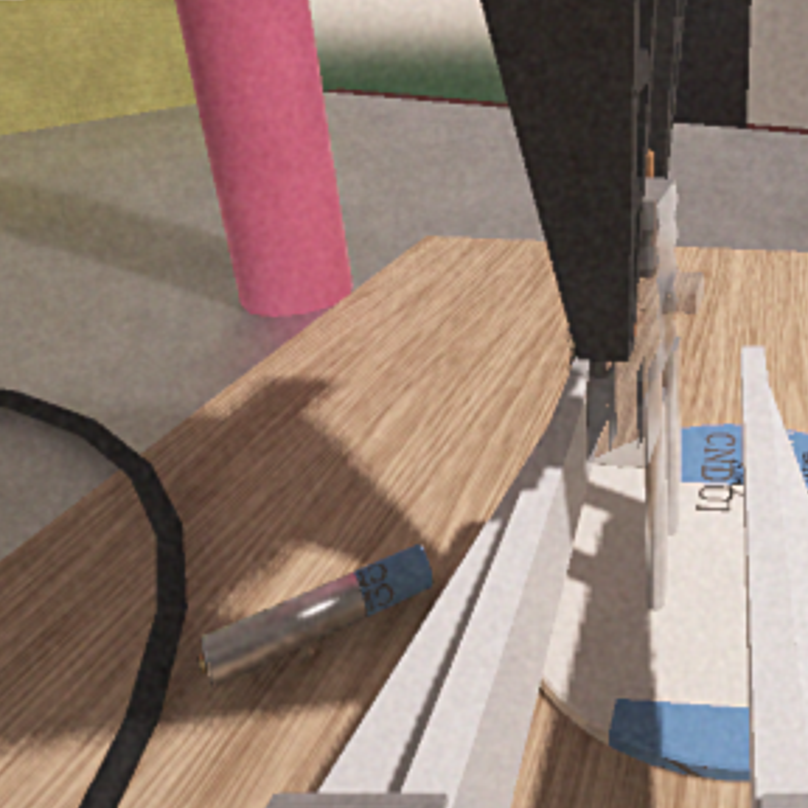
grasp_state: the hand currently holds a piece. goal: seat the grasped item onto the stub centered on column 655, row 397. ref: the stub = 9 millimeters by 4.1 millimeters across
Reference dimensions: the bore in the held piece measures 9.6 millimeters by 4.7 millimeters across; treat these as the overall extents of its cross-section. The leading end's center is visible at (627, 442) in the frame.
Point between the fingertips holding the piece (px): (623, 305)
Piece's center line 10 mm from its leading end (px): (626, 388)
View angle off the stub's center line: 59°
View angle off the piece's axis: 58°

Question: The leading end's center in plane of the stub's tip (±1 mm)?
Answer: No
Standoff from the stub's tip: 9.1 mm
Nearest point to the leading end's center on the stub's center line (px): (654, 358)

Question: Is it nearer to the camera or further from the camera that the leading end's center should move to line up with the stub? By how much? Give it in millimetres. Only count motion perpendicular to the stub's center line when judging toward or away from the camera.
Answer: 28.6 mm further

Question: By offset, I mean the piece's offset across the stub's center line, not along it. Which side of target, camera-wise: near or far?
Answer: Near.

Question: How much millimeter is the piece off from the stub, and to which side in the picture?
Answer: 5.2 mm to the left

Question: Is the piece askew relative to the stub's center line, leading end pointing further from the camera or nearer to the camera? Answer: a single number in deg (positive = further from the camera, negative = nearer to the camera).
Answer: -2
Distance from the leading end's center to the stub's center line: 29.0 mm
